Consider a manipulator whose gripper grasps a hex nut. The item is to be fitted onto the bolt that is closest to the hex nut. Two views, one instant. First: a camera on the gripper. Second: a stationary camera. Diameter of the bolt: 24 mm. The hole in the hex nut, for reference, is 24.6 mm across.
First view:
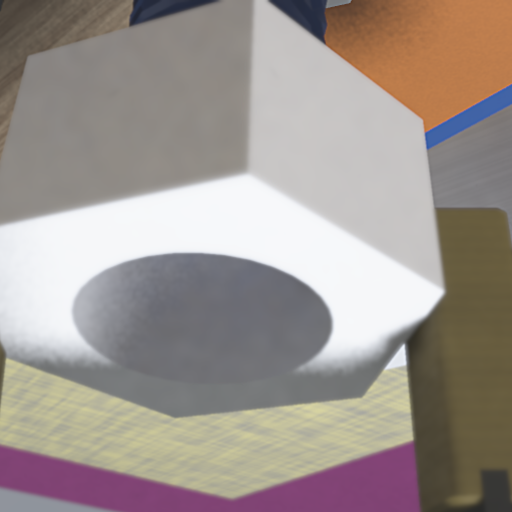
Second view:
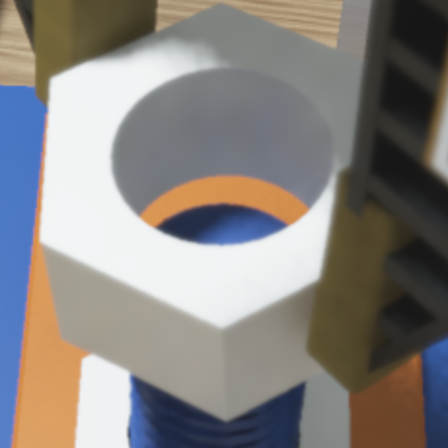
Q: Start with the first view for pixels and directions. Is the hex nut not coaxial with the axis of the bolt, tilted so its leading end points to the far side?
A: Yes

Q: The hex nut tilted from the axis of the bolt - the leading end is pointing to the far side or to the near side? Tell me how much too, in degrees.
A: Far side, 3°

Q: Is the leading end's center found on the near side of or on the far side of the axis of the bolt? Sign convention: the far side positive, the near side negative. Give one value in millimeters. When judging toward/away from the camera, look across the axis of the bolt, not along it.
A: 0.0

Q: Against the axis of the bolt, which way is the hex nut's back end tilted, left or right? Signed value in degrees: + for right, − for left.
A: 2

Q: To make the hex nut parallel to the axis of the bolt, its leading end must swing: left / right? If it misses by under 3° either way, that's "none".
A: none
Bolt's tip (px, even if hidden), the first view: (216, 135)
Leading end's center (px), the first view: (213, 162)
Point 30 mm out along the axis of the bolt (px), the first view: (190, 390)
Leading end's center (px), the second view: (226, 258)
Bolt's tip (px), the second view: (224, 275)
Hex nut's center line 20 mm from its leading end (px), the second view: (221, 156)
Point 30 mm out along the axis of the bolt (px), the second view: (236, 117)
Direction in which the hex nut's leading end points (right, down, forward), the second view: [0.05, 0.54, 0.84]
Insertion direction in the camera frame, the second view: [-0.02, 0.55, 0.83]
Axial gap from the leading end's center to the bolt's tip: 3.7 mm
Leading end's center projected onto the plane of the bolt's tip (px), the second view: (224, 275)
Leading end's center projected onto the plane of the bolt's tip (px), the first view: (216, 135)
